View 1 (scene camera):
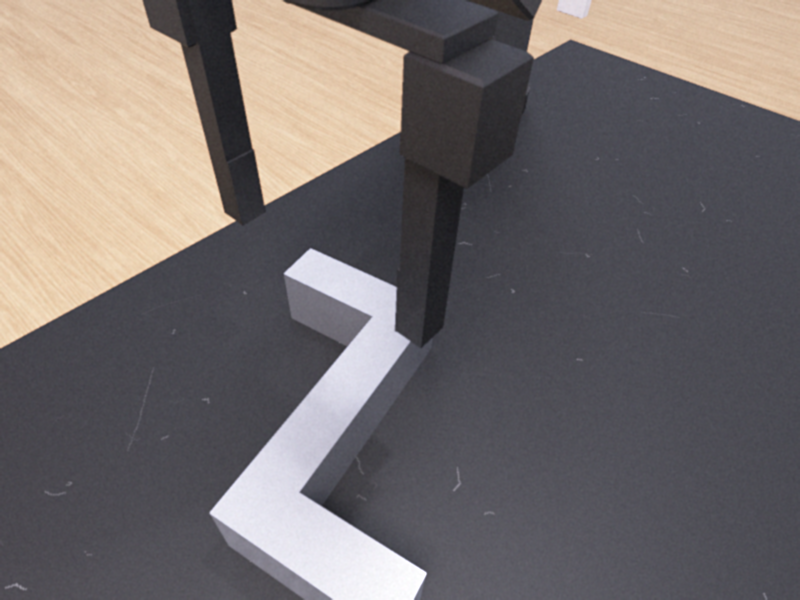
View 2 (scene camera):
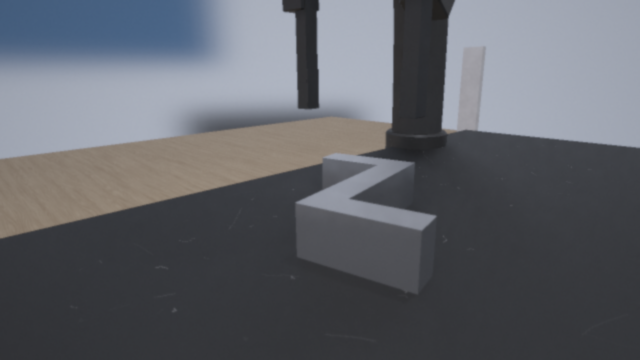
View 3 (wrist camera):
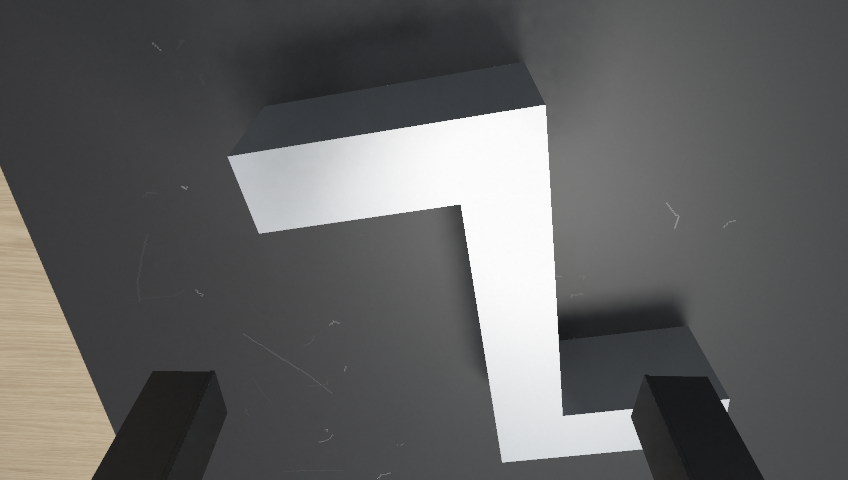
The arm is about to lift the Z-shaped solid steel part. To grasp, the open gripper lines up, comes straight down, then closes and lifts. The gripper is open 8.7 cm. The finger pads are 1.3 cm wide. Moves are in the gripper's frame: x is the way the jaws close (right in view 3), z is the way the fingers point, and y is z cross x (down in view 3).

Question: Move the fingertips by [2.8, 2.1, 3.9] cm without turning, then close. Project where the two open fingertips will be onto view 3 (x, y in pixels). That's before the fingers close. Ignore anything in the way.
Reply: [374, 335] and [675, 338]

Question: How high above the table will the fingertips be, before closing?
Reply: 3.9 cm

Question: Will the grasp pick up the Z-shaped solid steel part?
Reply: No
